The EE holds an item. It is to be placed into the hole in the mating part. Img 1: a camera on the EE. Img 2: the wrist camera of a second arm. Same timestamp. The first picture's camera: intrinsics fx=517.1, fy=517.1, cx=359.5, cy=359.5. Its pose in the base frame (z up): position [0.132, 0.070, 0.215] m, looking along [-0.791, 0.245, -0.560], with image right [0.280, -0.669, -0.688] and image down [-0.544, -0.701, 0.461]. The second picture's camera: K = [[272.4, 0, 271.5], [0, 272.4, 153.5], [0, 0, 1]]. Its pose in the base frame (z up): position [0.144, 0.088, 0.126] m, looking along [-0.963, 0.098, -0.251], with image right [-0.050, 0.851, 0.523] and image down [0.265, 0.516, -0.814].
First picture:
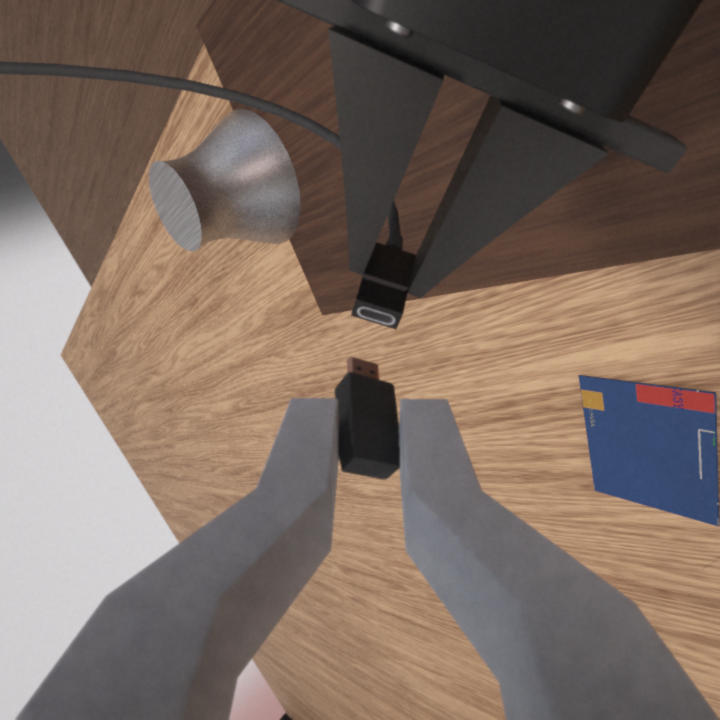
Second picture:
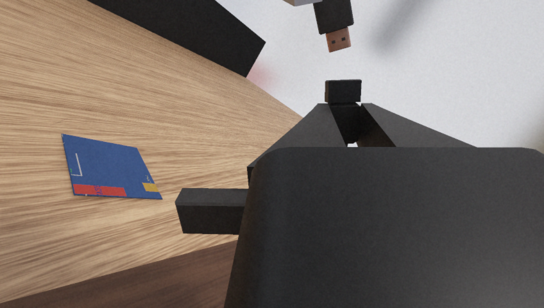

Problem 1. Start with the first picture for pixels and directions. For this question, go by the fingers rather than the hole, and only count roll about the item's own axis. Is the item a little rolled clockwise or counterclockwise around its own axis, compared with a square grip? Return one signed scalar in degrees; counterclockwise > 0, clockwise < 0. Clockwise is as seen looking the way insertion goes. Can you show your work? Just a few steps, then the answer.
Across its tip, its midline runs from (347, 358) to (377, 366)
Square in the fingers, that would run from (345, 363) to (379, 361)
So it's rolled about 28° clockwise
Answer: -28
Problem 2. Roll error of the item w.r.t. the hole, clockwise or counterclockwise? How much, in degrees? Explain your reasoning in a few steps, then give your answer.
Across its tip, its midline runs from (347, 358) to (377, 366)
Matched to the hole, that would run from (345, 361) to (378, 364)
So it's rolled about 14° clockwise
Answer: Clockwise, 14°
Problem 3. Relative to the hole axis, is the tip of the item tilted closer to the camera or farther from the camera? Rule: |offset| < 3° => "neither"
Farther
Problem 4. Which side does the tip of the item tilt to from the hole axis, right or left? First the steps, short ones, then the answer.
Tip at (362, 362)
20 mm back along its center line: (368, 434)
If it were straight, that would be at (344, 434)
The difference has a component of 23.2 px right
At about 4.63 px/mm, that's 23.2 / 4.63 = 5.0 mm
Its rear end leans asin(5.0 / 20) = 14° that way, so its tip points left
Answer: Left
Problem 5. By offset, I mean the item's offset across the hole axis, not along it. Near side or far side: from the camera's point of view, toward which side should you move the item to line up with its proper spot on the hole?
Near side
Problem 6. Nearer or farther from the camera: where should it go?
nearer
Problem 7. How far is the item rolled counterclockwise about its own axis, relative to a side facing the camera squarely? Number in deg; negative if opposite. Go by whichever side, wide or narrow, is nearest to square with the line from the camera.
-30
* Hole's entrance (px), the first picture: (376, 315)
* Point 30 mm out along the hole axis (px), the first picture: (349, 418)
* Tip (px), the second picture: (340, 49)
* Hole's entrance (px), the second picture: (342, 79)
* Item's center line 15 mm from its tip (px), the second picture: (332, 6)
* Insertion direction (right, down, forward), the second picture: [0.03, 0.96, 0.26]
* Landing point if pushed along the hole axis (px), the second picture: (339, 79)
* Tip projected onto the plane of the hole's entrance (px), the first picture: (371, 329)
